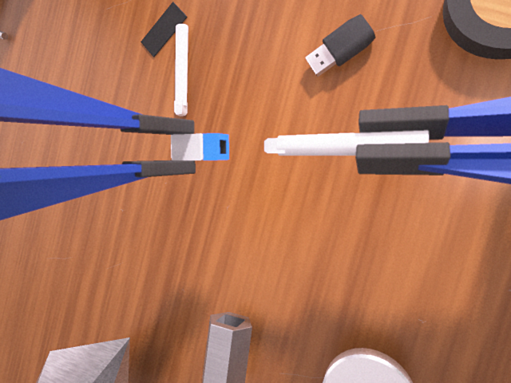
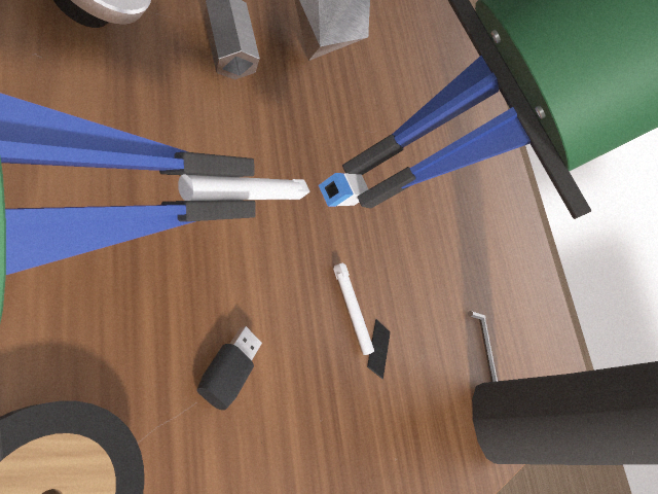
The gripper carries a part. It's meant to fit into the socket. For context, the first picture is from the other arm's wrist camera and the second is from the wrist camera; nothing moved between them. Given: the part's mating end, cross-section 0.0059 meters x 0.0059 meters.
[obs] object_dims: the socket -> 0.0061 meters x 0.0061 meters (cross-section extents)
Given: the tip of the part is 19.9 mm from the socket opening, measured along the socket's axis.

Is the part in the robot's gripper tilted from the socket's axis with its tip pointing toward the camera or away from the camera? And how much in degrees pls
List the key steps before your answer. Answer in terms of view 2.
If it were straight, the part would be seen about 39° from end-on
It's seen about 38° from end-on
Its rear end leans 39 - 38 = 1° toward the camera, so its tip points away from the camera
=> 1° away
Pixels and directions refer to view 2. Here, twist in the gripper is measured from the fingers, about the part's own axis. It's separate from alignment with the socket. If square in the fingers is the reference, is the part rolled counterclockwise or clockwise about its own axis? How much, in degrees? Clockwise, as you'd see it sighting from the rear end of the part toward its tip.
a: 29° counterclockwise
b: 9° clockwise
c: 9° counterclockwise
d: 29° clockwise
a
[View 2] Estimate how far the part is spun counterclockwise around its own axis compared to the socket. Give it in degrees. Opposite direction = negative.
0
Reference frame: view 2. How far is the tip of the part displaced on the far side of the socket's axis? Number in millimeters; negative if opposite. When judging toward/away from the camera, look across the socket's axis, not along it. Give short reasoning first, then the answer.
View 2: tip at (304, 189), socket at (331, 189)
View 1: tip at (266, 146), socket at (223, 146)
Let g be the gap along the axis, d the offset away from view 2's camera, and s the offset downward in view 2
s ≈ 0.0 mm
In view 2 it looks 11.3 mm out along the axis: 0.57 g + 0.82 d = 11.3
In view 1 it looks 17.5 mm out along the axis: 0.88 g + 0.4 d + 0.25 s = 17.5
Solving: g = 19.9 mm, d = -0.1 mm
=> -0.1
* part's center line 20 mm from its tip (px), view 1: (314, 145)
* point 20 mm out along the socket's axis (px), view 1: (266, 146)
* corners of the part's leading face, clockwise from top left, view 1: (264, 141), (267, 141), (267, 151), (264, 151)
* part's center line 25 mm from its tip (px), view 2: (262, 188)
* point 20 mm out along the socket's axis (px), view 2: (304, 189)
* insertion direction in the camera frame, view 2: [0.58, -0.10, 0.81]
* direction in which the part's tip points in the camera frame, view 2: [0.57, -0.10, 0.81]
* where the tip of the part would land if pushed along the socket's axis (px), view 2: (331, 189)
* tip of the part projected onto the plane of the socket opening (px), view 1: (223, 146)
